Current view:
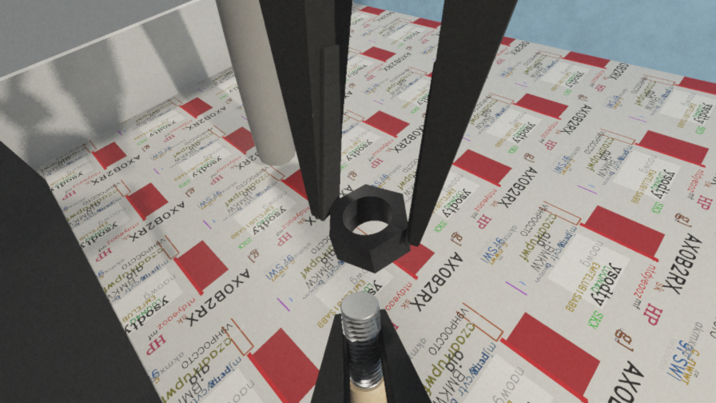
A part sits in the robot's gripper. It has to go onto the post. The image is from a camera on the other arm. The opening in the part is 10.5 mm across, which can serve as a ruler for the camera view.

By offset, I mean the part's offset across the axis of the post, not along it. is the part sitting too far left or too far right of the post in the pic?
too far right

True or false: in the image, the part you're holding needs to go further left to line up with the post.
True

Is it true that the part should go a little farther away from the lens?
No

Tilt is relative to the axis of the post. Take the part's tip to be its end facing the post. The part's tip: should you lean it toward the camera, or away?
toward

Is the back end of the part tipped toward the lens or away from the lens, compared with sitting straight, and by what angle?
Toward the lens, 18°

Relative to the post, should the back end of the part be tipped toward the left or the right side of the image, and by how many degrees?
Toward the right side, 6 degrees

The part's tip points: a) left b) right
b
